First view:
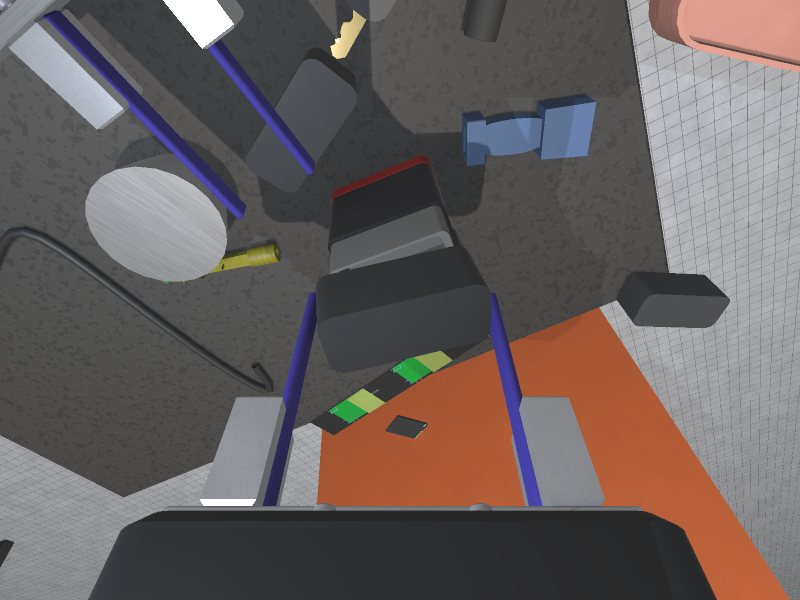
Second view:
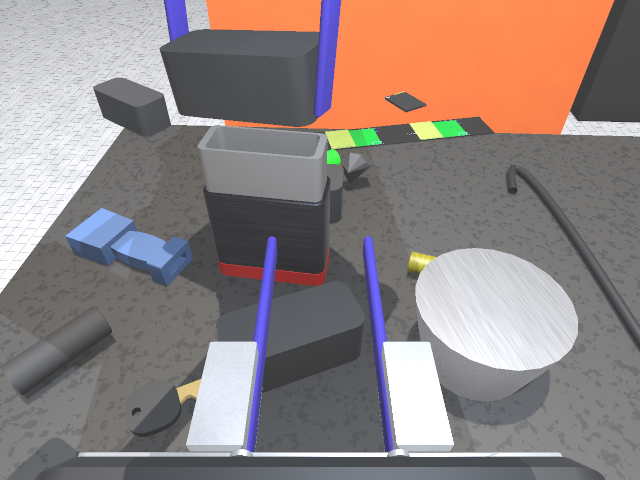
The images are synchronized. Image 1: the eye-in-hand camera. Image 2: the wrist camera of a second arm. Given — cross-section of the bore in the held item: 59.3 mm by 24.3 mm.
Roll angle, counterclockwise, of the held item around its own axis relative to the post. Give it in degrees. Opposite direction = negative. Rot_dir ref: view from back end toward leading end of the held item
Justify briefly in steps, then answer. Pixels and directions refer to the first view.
Across its leading end, its midline runs from x=321, y=305 to x=470, y=271
Matched to the post, that would run from x=327, y=317 to x=468, y=258
So it's rolled about 12° clockwise
Answer: -12
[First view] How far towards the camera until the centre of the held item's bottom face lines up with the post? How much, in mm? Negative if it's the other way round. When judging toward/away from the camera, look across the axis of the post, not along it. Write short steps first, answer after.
The first view: leading end at x=396, y=288, post at x=394, y=270
The second view: leading end at x=253, y=106, post at x=263, y=141
Let g be the gap along the axis, d the offset away from the first view's camera, and s the offset to the right in the first view
s ≈ 0.0 mm
In the first view it looks 7.2 mm out along the axis: 0.58 g + 0.81 d = 7.2
In the second view it looks 14.8 mm out along the axis: 0.87 g + 0.42 d + 0.27 s = 14.8
Solving: g = 19.4 mm, d = -5.0 mm
Answer: -5.0
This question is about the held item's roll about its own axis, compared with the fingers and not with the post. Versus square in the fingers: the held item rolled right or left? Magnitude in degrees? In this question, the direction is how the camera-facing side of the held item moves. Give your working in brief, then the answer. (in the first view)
Across its leading end, its midline runs from x=321, y=305 to x=470, y=271
Square in the fingers, that would run from x=319, y=296 to x=470, y=280
So it's rolled about 9° left
Answer: 9° left
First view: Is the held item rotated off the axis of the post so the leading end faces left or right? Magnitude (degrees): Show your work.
Leading end at x=396, y=288
20 mm back along its center line: x=405, y=319
If it were straight, that would be at x=400, y=319
The difference has a component of 5.0 px right
At about 2.6 px/mm, that's 5.0 / 2.6 = 1.9 mm
Its back end leans asin(1.9 / 20) = 5° that way, so its leading end points left
Answer: 5° left
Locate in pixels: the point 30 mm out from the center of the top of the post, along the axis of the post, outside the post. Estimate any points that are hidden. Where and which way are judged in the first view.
x=399, y=313
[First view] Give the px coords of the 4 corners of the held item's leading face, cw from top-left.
x=311, y=277, x=468, y=242, x=472, y=297, x=330, y=330
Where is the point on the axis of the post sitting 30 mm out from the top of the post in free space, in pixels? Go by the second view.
x=257, y=78
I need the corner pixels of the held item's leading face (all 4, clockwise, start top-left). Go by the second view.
x=172, y=115, x=208, y=88, x=335, y=98, x=309, y=128
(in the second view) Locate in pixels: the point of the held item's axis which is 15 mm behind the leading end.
x=247, y=71
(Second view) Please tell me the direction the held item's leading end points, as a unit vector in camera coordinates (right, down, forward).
[0.09, 0.76, 0.64]
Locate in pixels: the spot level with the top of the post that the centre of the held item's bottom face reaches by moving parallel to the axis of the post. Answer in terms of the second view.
x=258, y=146
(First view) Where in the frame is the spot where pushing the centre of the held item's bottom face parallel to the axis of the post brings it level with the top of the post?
x=393, y=262
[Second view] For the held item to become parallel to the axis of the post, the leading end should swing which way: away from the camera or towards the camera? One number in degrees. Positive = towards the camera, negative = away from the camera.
-3
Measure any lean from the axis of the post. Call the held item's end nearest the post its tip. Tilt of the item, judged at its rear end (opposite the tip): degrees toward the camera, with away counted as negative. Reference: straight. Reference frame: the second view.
-3°
